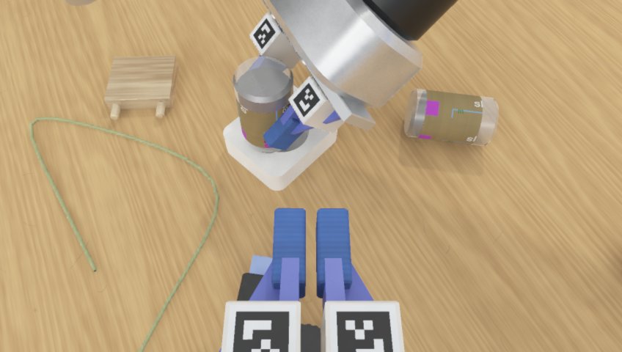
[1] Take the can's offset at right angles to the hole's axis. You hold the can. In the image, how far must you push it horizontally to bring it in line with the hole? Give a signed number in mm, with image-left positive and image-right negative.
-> -9 mm

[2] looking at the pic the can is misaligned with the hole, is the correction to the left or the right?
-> to the right

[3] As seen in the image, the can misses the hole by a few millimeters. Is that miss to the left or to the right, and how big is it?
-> To the left, 9 mm

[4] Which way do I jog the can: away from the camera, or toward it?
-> away

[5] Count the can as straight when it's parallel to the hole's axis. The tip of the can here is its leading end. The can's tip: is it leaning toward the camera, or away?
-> away

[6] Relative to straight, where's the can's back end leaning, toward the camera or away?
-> It's leaning toward the camera.
